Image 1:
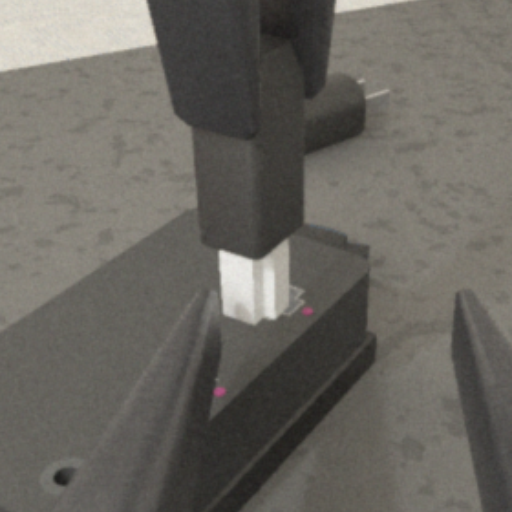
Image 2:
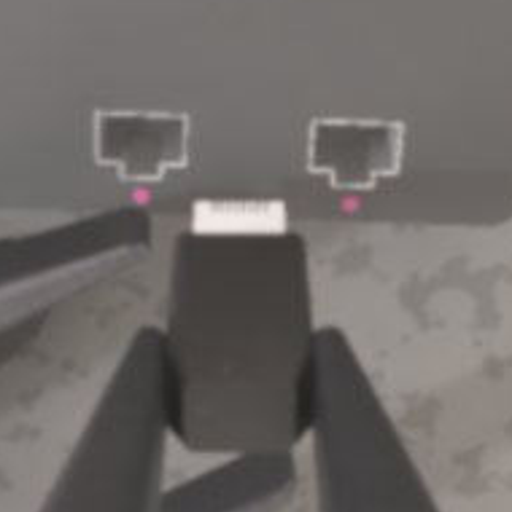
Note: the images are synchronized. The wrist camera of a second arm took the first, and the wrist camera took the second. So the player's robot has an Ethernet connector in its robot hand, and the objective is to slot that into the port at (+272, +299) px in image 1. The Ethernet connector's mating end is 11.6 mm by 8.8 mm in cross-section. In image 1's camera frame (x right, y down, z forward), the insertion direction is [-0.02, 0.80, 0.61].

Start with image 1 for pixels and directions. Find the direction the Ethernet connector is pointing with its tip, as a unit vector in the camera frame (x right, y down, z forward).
[-0.02, 0.80, 0.60]
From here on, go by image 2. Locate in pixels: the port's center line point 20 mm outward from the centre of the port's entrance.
(366, 208)
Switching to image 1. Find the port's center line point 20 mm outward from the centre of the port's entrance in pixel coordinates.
(270, 214)
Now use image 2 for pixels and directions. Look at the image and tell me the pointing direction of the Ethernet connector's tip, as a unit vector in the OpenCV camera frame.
[0.00, -0.55, 0.83]
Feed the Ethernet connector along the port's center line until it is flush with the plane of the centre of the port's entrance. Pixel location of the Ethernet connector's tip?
(239, 190)
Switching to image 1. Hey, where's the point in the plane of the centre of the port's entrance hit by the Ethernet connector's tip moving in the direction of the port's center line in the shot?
(258, 350)
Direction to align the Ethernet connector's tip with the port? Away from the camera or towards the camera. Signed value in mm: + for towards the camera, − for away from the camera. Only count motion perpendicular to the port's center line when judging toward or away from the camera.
-17
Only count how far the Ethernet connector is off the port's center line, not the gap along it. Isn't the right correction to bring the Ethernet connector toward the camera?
No
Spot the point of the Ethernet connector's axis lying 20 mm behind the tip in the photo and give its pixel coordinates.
(252, 207)
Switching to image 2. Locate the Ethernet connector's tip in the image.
(239, 223)
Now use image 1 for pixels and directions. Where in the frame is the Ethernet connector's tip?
(256, 304)
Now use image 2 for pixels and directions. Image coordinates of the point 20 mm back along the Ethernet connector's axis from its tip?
(239, 293)
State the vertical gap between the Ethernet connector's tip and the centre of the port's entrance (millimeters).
11
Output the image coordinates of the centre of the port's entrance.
(355, 147)
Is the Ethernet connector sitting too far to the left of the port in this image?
Yes
